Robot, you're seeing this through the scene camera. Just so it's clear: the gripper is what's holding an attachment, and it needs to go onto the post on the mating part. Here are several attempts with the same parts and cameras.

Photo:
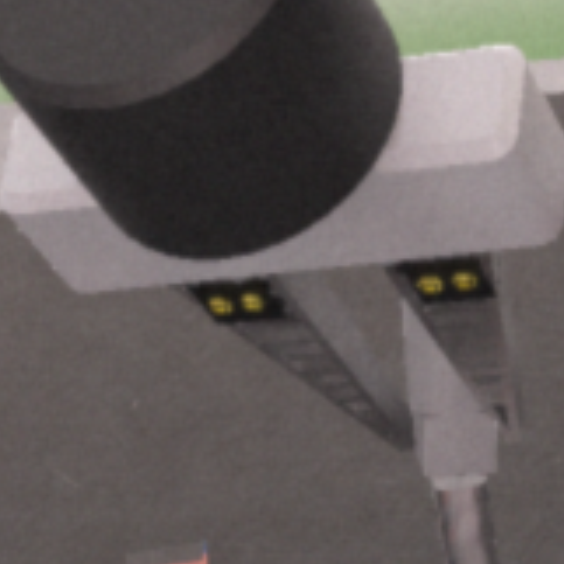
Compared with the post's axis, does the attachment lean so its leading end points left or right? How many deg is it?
left, 6.2°

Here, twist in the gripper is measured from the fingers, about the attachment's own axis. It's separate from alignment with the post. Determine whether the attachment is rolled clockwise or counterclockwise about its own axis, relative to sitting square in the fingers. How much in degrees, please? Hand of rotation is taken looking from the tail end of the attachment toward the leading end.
counterclockwise, 26.0°

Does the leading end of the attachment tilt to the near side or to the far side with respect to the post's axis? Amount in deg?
far side, 0.9°

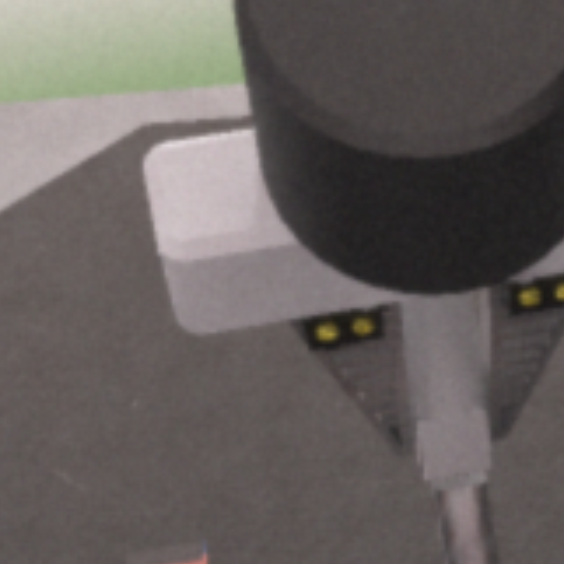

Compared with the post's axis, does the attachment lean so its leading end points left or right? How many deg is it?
0.0°

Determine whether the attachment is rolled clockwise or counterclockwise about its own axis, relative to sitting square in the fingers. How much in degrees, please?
0.0°

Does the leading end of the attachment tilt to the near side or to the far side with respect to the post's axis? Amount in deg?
0.0°

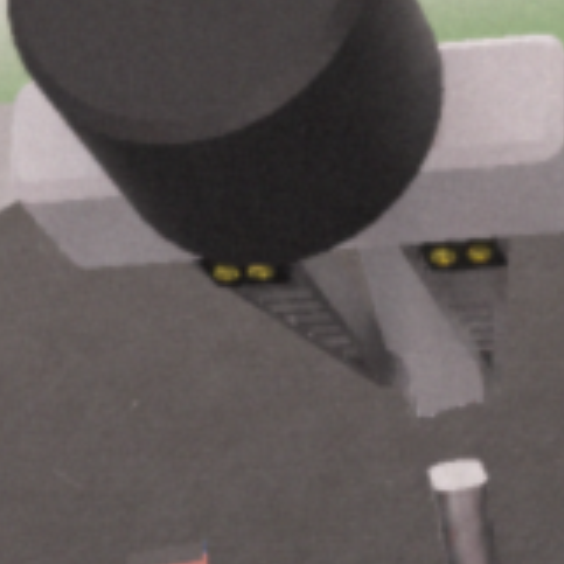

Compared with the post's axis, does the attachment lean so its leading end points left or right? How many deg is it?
right, 5.5°

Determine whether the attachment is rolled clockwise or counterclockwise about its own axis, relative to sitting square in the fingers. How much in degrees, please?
counterclockwise, 23.0°

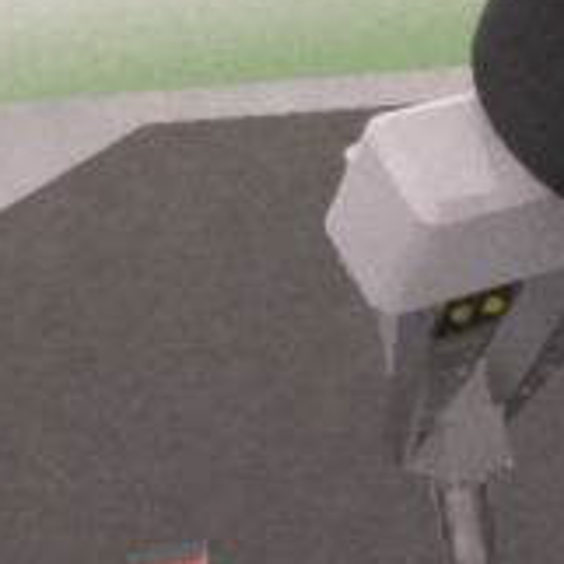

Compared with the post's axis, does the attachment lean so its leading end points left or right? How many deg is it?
right, 1.7°

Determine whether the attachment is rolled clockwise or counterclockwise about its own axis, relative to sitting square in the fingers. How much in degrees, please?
counterclockwise, 0.1°

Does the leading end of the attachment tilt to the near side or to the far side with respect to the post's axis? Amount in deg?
far side, 2.3°
